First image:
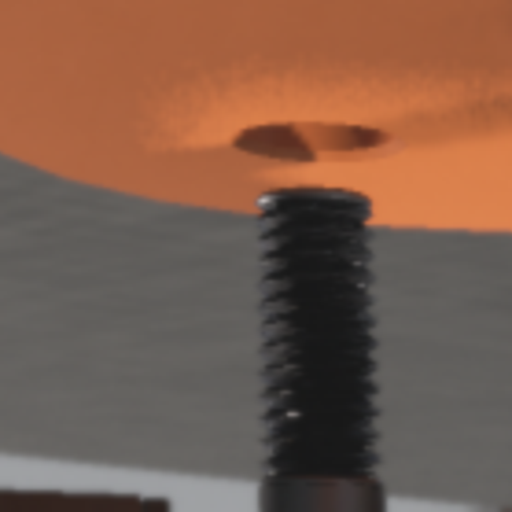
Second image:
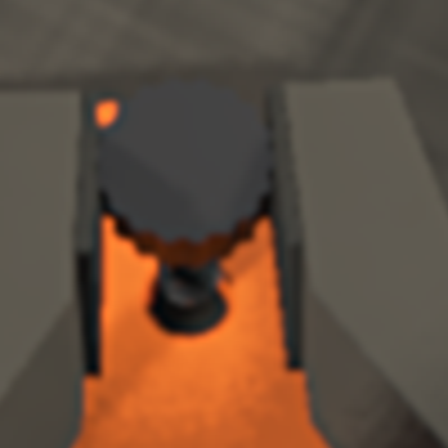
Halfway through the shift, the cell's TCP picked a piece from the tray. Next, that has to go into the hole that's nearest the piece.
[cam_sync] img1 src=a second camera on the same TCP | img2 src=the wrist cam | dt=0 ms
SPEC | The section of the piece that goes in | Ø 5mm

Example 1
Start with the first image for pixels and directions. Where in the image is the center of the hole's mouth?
[317, 143]

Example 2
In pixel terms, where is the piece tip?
[314, 197]

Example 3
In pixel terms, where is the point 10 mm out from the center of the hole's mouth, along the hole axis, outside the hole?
[320, 415]

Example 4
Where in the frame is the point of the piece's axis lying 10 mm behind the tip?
[321, 475]

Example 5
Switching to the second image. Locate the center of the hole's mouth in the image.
[189, 296]

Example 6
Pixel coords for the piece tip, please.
[189, 275]

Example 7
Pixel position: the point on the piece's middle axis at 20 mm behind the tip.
[185, 172]

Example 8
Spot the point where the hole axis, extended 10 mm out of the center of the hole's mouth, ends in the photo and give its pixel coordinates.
[189, 251]

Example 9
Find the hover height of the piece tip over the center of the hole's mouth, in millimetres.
1.9 mm

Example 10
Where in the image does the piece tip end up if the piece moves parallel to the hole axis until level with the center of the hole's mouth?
[189, 283]

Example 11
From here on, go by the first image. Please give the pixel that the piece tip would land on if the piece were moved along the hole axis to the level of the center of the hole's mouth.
[313, 148]

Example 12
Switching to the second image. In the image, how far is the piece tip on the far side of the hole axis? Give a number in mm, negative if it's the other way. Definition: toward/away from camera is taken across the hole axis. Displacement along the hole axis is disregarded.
1.1

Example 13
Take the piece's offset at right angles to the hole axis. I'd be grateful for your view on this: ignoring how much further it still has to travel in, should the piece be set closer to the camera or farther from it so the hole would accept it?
closer

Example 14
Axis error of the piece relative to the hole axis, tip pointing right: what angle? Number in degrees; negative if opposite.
1

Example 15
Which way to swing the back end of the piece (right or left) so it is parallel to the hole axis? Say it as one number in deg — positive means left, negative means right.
-1

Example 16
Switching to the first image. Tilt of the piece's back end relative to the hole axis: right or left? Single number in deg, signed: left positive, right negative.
-1

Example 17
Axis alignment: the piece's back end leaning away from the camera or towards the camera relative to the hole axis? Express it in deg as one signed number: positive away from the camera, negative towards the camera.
0

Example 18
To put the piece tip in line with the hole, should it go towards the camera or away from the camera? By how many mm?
Towards, 1.1 mm

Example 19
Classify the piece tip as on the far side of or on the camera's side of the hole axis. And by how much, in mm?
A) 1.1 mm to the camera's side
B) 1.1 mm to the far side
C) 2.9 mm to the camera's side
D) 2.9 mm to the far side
B
